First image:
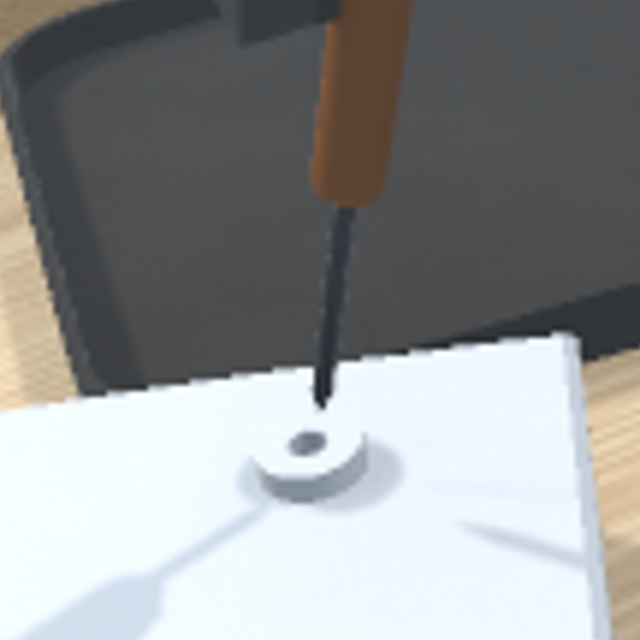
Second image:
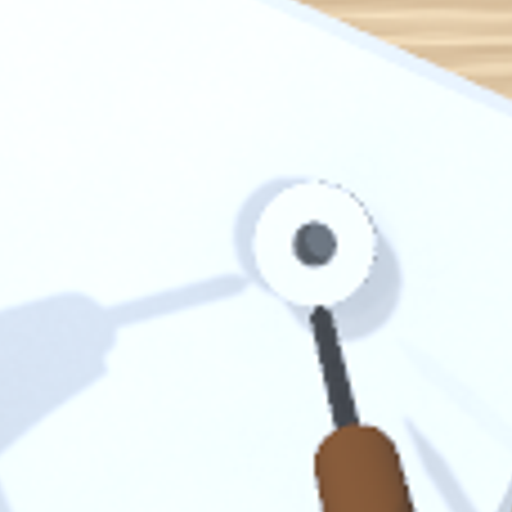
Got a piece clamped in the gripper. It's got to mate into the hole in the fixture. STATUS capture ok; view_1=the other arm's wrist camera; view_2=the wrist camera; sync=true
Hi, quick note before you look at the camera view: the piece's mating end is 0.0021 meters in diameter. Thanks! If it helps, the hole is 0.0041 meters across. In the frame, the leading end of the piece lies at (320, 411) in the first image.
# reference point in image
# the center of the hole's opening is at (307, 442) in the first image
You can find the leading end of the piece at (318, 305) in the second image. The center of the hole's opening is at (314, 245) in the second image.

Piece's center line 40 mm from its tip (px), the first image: (357, 108)
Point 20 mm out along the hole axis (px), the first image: (269, 281)
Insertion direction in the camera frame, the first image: [0.11, 0.70, 0.70]
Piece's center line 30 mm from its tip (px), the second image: (354, 454)
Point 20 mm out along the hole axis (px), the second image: (301, 252)
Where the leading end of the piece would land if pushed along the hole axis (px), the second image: (322, 301)
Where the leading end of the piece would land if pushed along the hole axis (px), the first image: (332, 466)

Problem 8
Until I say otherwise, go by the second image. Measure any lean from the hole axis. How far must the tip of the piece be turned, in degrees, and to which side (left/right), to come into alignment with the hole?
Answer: 8 degrees, right

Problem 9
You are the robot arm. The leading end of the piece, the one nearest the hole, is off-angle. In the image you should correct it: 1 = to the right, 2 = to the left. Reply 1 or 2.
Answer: 1

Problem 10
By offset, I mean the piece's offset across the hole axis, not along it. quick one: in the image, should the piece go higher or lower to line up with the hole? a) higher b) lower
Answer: a

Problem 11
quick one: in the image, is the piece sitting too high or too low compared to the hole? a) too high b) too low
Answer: b

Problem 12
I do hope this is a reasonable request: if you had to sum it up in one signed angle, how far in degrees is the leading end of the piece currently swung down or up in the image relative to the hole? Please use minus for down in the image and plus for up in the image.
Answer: +18°

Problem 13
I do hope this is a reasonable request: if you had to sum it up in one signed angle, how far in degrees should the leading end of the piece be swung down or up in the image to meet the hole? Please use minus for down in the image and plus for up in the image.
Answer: -18°
